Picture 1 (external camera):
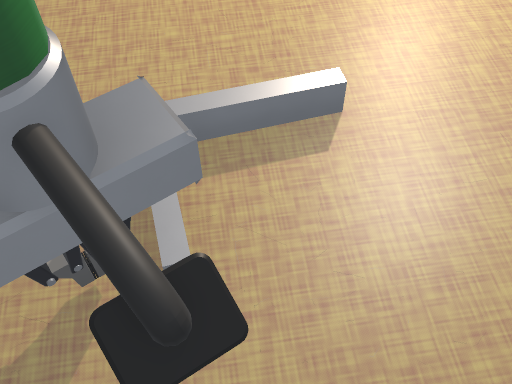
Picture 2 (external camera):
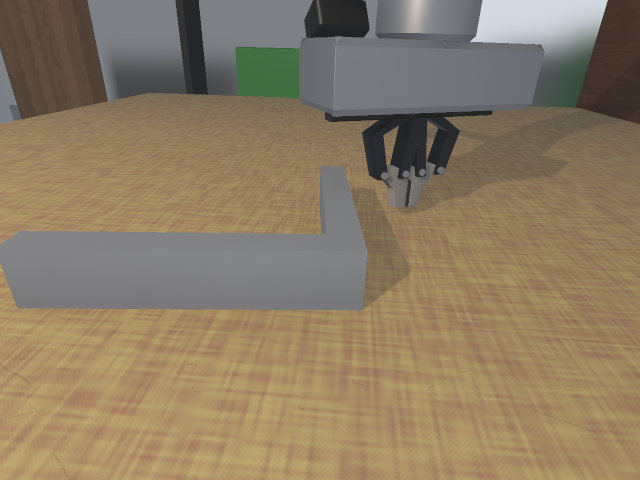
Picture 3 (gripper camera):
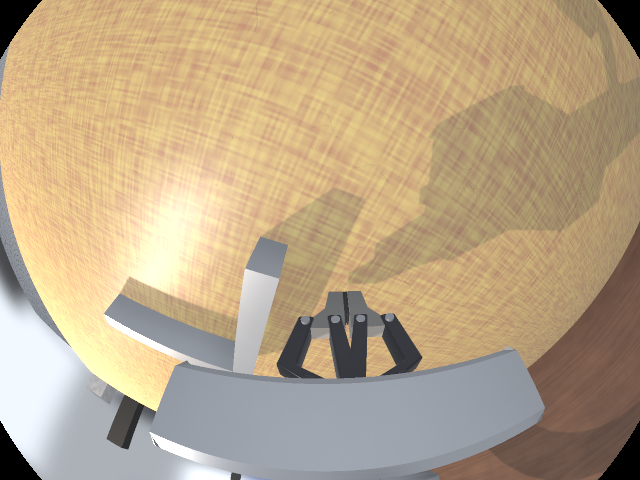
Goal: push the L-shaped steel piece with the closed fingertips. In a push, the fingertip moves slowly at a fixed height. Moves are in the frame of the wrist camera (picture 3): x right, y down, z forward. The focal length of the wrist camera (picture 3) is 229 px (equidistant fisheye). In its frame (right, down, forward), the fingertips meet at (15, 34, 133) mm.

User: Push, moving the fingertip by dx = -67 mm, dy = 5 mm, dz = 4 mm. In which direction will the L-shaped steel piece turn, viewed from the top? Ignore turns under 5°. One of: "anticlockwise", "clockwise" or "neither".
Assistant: anticlockwise

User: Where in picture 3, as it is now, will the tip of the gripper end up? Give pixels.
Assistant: (238, 300)

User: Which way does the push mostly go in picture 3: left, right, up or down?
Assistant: left

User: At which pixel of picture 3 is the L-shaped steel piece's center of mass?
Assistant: (202, 333)

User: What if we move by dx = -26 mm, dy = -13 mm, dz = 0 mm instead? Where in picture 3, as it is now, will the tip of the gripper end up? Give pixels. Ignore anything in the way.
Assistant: (301, 276)
